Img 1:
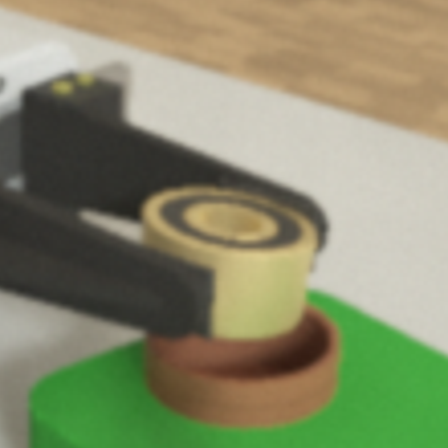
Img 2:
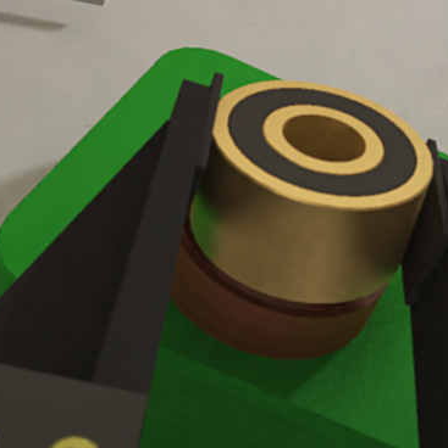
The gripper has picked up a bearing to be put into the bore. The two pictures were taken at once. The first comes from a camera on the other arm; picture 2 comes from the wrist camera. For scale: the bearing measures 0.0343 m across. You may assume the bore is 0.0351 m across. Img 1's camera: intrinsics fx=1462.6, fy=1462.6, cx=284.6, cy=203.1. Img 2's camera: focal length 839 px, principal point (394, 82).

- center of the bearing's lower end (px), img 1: (217, 299)
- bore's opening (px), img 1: (243, 333)
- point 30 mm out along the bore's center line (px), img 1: (249, 196)
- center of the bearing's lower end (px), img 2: (299, 226)
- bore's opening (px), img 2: (286, 225)
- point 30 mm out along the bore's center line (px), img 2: (352, 84)
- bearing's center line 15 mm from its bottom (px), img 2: (321, 148)
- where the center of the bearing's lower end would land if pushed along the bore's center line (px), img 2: (287, 252)
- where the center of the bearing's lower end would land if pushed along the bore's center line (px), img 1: (216, 324)
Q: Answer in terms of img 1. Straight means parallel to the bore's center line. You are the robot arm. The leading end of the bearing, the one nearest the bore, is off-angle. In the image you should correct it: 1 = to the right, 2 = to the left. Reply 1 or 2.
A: 1
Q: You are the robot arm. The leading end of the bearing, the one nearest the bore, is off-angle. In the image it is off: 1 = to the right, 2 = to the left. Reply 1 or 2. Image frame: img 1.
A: 2
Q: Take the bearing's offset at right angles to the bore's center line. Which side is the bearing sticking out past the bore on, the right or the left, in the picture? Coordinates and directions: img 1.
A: left
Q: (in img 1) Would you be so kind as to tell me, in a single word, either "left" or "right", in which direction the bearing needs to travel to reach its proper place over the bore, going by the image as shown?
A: right
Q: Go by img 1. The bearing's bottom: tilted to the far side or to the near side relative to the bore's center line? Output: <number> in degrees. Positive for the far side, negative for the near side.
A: -4
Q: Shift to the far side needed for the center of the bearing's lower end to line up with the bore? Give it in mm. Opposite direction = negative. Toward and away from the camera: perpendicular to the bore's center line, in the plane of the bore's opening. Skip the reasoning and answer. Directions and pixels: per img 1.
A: -3.2
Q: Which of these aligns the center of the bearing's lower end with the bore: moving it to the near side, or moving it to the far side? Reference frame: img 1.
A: near side
